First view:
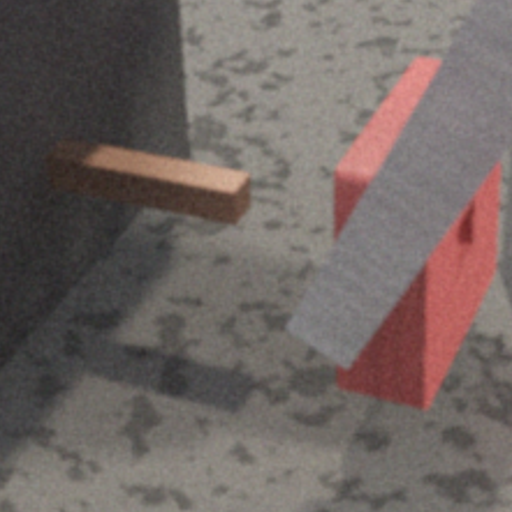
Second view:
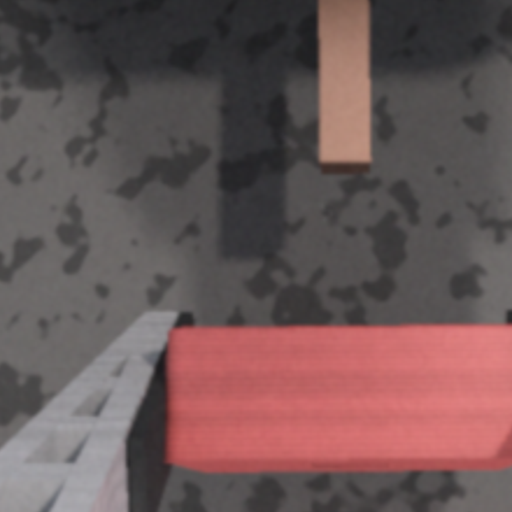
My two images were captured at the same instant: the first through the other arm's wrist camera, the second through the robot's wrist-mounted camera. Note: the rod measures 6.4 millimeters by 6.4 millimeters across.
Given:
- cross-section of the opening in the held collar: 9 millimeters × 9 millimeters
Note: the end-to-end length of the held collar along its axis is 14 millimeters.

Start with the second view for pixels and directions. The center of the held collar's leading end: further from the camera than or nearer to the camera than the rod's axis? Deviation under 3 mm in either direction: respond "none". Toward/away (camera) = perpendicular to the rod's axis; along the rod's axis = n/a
none
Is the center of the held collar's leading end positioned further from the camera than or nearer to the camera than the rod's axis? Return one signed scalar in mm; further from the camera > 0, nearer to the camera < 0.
-1
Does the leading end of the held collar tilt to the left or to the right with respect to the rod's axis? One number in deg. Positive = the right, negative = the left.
0
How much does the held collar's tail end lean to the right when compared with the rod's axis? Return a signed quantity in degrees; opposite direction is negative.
0
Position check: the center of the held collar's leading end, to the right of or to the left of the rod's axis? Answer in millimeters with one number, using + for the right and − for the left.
0
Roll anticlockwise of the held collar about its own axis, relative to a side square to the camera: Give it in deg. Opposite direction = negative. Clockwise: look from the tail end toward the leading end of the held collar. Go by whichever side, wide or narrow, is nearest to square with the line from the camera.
0
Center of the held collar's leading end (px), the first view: (378, 218)
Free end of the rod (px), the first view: (242, 199)
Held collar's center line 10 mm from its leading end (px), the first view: (440, 231)
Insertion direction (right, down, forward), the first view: [-0.90, -0.16, 0.40]
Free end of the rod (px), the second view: (345, 167)
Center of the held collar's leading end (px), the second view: (349, 347)
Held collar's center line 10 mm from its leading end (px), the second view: (350, 431)
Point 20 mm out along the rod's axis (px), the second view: (347, 324)
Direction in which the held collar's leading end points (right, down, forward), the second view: [-0.01, -0.96, 0.27]
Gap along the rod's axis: 23 mm
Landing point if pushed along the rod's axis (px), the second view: (347, 165)
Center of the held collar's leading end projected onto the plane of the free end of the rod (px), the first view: (243, 192)
